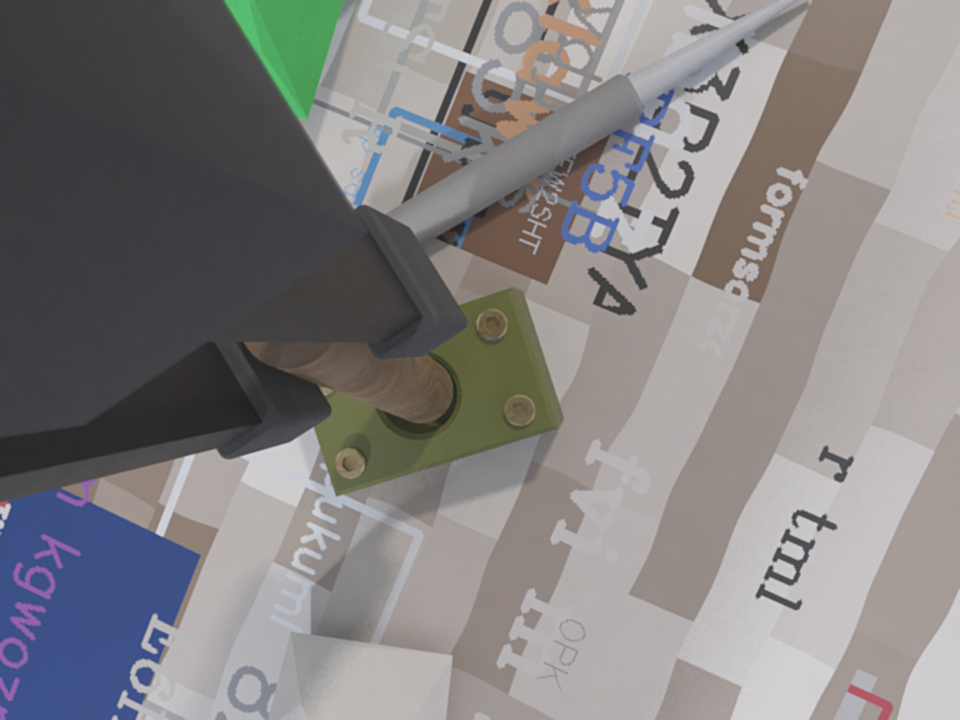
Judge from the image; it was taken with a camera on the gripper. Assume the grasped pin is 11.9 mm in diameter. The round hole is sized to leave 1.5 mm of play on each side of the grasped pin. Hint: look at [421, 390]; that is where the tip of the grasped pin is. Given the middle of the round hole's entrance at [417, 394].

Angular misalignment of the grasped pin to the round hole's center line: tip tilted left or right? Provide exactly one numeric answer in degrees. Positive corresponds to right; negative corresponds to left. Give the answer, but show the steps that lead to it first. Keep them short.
Tip at [421, 390]
50 mm back along its center line: [347, 348]
If it were straight, that would be at [344, 416]
The difference has a component of 1.8 px right
At about 7.23 px/mm, that's 1.8 / 7.23 = 0.2 mm
Its back end leans asin(0.2 / 50) = 0° that way
=> 0
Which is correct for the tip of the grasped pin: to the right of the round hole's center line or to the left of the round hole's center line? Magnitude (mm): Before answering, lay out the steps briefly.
Tip at [421, 390], round hole at [417, 394]
Gap along the axis ≈ 2.6 mm
Pushed straight in, it lands at [424, 389]
Its miss has a component of 7.3 px right
Scale that way ≈ 5.21 px/mm
Offset = 7.3 / 5.21 = 1.4 mm
=> Right, 1.4 mm
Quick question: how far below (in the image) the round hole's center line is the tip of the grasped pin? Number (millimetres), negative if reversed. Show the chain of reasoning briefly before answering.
Tip at [421, 390], round hole at [417, 394]
Gap along the axis ≈ 2.6 mm
Pushed straight in, it lands at [424, 389]
Its miss has a component of 5.1 px toward the top of the picture
Scale that way ≈ 5.31 px/mm
Offset = 5.1 / 5.31 = 1.0 mm
=> -1.0
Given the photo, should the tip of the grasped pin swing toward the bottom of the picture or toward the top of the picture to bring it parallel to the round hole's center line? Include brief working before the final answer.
Tip at [421, 390]
50 mm back along its center line: [347, 348]
If it were straight, that would be at [344, 416]
The difference has a component of 67.9 px toward the top of the picture
At about 7.45 px/mm, that's 67.9 / 7.45 = 9.1 mm
Its back end leans asin(9.1 / 50) = 10° that way, so its tip points toward the bottom of the picture
=> Up
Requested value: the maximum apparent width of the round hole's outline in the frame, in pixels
80 px
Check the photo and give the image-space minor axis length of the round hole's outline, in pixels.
77 px
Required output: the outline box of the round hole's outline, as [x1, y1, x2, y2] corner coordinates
[378, 355, 456, 434]
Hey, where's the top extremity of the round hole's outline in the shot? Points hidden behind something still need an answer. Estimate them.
[417, 355]
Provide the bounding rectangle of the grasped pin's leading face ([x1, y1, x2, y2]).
[390, 359, 453, 422]
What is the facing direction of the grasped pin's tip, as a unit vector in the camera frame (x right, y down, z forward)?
[0.14, 0.14, 0.98]
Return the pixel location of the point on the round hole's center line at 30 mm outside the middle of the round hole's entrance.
[376, 408]
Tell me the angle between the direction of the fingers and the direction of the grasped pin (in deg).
9°
